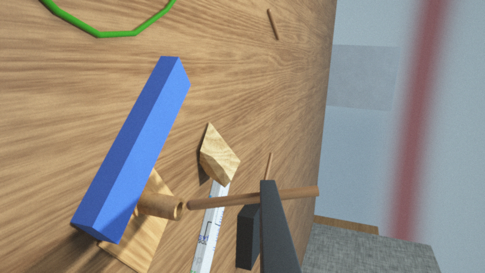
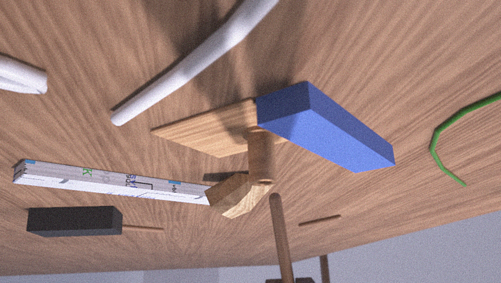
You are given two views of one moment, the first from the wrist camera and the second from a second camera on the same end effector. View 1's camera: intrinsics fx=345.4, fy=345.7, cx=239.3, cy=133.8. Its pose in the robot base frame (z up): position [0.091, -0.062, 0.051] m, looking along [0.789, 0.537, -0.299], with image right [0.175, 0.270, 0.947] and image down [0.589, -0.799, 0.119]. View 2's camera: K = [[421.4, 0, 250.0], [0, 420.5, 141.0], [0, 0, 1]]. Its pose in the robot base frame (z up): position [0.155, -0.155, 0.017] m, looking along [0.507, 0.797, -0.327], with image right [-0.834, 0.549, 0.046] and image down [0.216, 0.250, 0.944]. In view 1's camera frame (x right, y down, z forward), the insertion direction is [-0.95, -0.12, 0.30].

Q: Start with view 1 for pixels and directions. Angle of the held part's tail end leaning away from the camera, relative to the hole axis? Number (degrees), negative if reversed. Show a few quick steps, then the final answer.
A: If it were straight, the held part would be seen about 66° from end-on
It's seen about 79° from end-on
Its tail end leans 79 - 66 = 13° away from the camera, so its tip points toward the camera
Answer: 13

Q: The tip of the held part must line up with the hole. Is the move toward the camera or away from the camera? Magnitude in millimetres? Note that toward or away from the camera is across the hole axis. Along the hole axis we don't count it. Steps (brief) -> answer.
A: View 1: tip at (186, 205), hole at (179, 209)
View 2: tip at (274, 192), hole at (263, 182)
Let g be the gap along the axis, d the offset away from view 1's camera, and s the offset downward in view 1
s ≈ -2.4 mm
In view 1 it looks 2.7 mm out along the axis: 0.91 g + 0.42 d = 2.7
In view 2 it looks 4.2 mm across the axis (right is positive): -0.63 d - 0.78 s = 4.2
Solving: g = 4.7 mm, d = -3.7 mm
Answer: away, 3.7 mm

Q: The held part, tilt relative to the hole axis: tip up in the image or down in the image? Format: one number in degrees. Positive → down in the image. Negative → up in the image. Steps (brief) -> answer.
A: Tip at (186, 205)
50 mm back along its center line: (288, 194)
If it were straight, that would be at (288, 226)
The difference has a component of 32.7 px up in the image
At about 2.2 px/mm, that's 32.7 / 2.2 = 14.9 mm
Its tail end leans asin(14.9 / 50) = 17° that way, so its tip points down in the image
Answer: 17

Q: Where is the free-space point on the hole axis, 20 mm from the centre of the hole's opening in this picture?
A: (217, 217)

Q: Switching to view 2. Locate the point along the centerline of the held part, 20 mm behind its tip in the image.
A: (281, 240)

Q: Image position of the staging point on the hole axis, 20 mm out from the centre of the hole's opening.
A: (265, 231)

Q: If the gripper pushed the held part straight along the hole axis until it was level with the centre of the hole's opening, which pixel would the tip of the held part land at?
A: (273, 181)

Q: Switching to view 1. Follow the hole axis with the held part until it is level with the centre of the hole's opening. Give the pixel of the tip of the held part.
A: (177, 204)

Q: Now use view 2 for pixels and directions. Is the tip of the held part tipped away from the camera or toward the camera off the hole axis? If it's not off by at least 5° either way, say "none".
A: toward

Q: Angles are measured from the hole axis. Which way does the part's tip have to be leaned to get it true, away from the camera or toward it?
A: Away
